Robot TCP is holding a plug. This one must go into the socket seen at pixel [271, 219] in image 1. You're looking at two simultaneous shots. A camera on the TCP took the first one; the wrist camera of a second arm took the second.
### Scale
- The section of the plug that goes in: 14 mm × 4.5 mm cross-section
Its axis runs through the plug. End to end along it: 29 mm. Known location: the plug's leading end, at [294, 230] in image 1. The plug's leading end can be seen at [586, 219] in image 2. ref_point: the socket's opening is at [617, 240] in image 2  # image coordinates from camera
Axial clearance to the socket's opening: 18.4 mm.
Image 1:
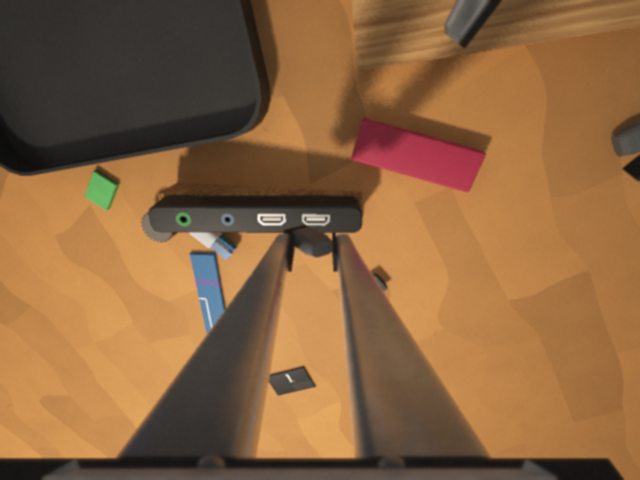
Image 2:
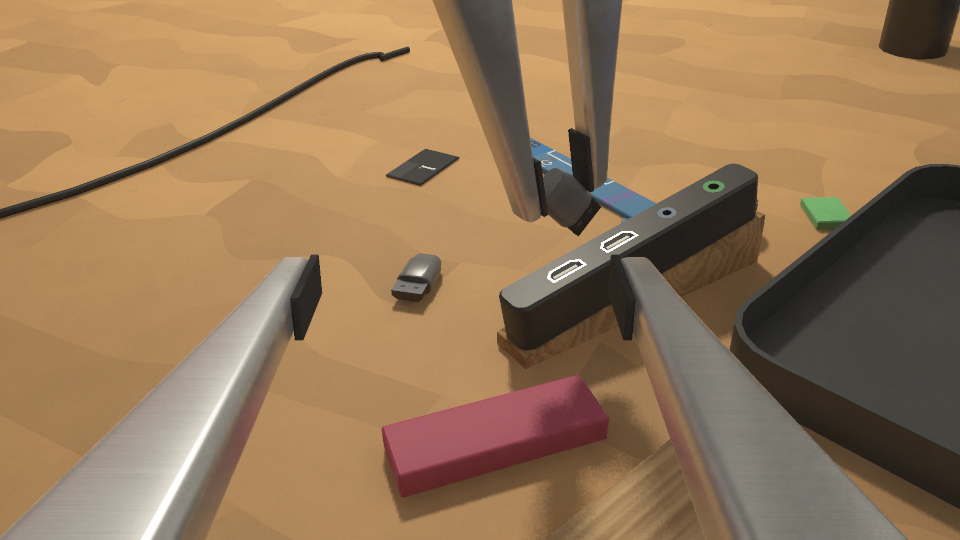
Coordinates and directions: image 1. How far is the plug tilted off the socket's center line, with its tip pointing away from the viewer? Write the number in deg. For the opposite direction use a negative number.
11
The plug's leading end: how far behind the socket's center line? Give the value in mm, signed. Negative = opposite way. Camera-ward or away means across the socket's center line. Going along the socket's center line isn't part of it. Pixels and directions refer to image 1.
-5
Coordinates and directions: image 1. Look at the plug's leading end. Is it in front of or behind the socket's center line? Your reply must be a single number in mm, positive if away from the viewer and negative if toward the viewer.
-5
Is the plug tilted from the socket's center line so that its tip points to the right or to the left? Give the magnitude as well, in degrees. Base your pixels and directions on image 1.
31 degrees left
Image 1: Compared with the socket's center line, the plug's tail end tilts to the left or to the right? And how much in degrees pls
31 degrees right
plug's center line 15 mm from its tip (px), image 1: [308, 239]
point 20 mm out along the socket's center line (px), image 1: [267, 233]
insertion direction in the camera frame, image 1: [0.00, -0.42, 0.91]
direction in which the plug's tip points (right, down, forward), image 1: [-0.55, -0.33, 0.77]
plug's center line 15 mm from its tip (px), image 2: [566, 201]
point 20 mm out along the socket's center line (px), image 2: [614, 199]
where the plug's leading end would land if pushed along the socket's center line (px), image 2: [589, 257]
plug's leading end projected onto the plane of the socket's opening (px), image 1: [296, 218]
